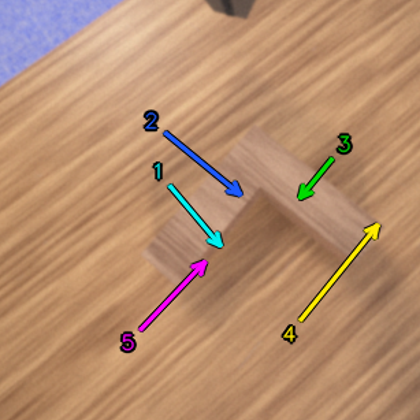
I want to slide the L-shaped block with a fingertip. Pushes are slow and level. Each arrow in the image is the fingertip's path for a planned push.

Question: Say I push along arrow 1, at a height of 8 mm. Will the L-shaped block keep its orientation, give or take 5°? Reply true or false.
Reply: false
